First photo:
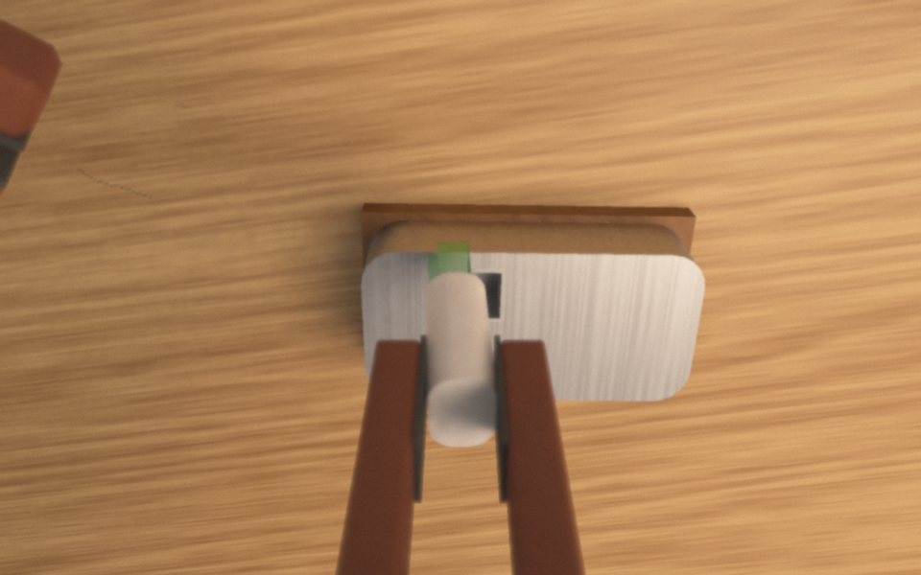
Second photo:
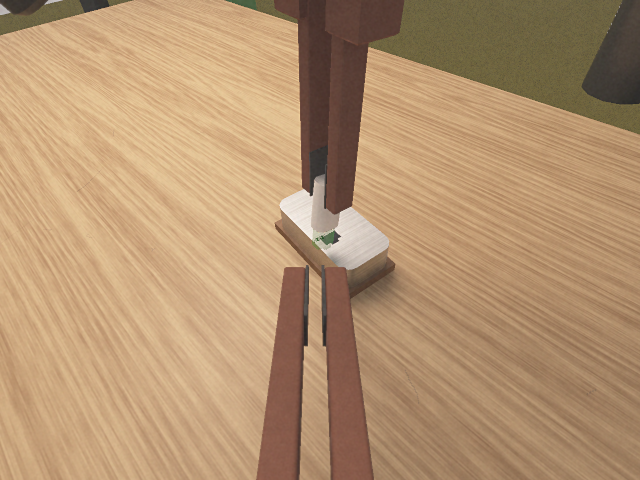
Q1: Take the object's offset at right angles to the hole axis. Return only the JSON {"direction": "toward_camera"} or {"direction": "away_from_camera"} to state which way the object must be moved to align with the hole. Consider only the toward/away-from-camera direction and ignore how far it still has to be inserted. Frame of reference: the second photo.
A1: {"direction": "away_from_camera"}
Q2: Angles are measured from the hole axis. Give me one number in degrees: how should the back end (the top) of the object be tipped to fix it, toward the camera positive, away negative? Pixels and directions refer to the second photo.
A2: +8°
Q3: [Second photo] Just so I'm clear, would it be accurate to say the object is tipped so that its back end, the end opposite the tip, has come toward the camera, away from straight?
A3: No
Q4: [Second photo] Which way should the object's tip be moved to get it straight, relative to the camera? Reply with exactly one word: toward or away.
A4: away
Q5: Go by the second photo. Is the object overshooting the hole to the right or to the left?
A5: left
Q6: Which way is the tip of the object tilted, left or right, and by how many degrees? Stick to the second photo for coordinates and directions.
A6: Left, 6 degrees
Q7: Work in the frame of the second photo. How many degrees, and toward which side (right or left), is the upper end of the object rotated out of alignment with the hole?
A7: 6° to the right
